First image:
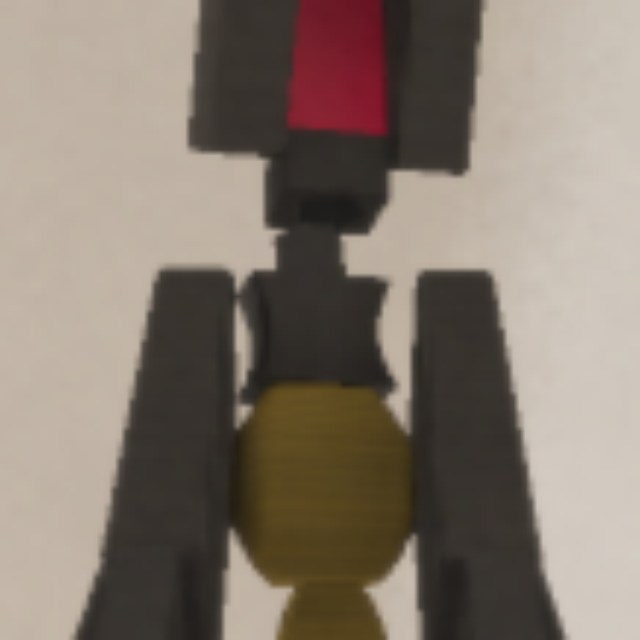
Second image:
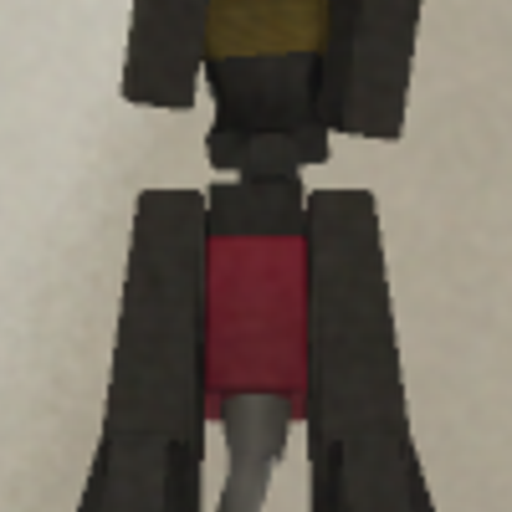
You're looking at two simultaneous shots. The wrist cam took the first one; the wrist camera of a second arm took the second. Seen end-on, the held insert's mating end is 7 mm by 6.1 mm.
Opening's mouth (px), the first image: (326, 212)
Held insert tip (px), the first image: (308, 237)
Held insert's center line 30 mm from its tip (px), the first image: (325, 542)
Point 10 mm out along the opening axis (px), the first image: (328, 307)
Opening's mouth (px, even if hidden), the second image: (256, 204)
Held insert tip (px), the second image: (270, 189)
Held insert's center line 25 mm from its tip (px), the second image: (260, 17)
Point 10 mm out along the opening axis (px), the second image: (256, 130)
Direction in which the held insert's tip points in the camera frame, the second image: [0.04, 0.88, -0.47]
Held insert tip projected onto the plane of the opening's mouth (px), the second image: (270, 208)
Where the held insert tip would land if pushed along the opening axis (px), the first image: (308, 214)
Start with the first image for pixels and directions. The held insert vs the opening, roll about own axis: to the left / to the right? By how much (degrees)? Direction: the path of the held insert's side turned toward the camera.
Unclear from this view: probably between 5.0° left and 30.0° right. I'd look again from closer, or from another side.
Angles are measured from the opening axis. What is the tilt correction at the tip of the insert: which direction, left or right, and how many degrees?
Right, 2.3°
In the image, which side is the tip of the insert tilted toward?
Left
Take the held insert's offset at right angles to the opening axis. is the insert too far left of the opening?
yes
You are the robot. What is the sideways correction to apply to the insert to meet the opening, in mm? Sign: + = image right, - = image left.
+1.8 mm
